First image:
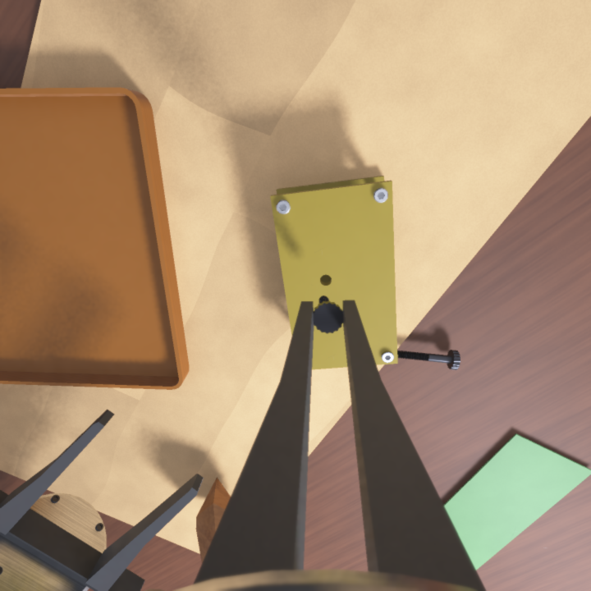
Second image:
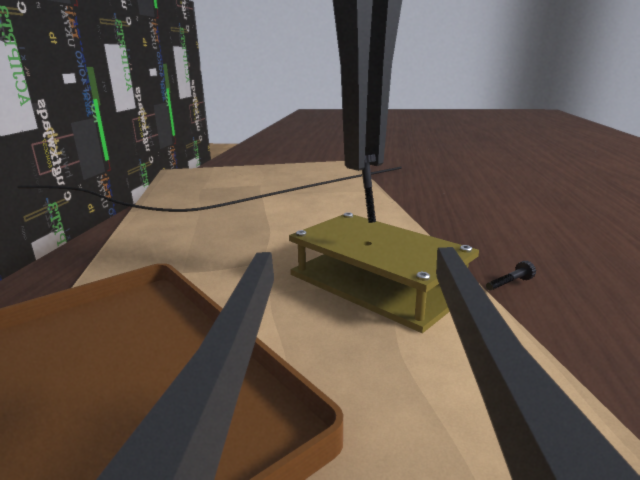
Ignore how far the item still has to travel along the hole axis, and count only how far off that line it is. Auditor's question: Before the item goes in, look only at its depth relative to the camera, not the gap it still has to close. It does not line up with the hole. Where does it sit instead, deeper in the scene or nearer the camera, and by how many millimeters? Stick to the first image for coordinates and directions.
Deeper in the scene, 4.6 mm

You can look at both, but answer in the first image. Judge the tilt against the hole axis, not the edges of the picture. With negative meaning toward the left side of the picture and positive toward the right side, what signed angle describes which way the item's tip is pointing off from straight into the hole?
-3°

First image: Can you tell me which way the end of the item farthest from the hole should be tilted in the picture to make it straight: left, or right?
Left

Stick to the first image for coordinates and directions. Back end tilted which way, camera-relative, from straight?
Toward the camera.

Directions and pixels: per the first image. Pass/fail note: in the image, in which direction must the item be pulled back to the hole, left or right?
Right

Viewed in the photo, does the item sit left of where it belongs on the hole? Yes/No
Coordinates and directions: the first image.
Yes

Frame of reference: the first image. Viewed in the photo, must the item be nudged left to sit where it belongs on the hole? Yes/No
No
